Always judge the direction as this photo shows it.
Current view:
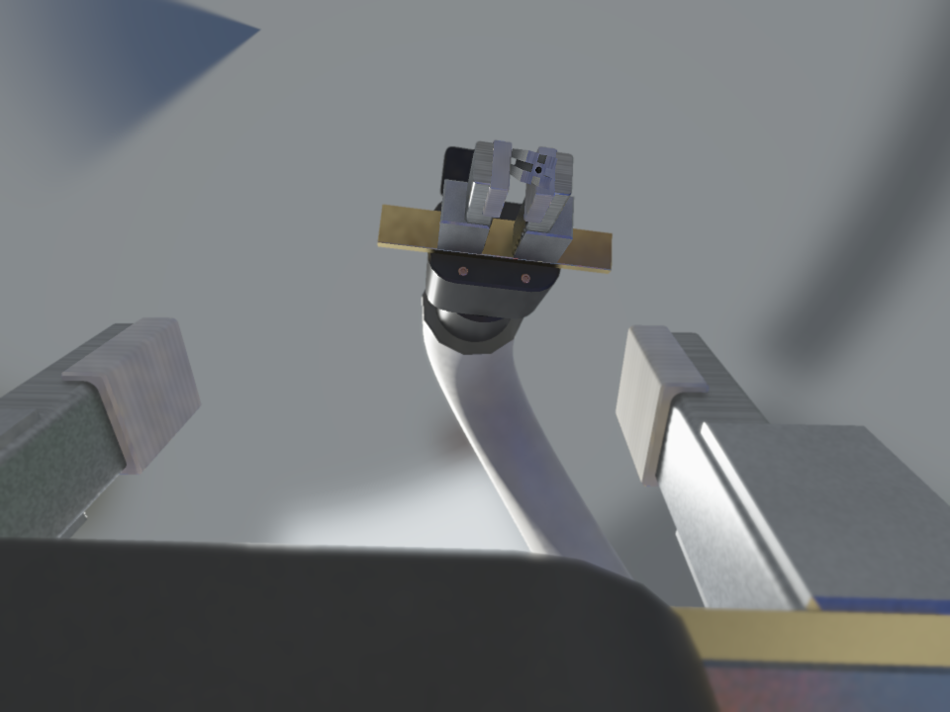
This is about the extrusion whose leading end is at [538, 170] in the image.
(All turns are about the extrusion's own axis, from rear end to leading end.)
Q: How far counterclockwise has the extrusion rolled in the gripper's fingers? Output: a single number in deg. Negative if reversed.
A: -7

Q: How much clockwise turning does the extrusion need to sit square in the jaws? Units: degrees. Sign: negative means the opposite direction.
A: -7
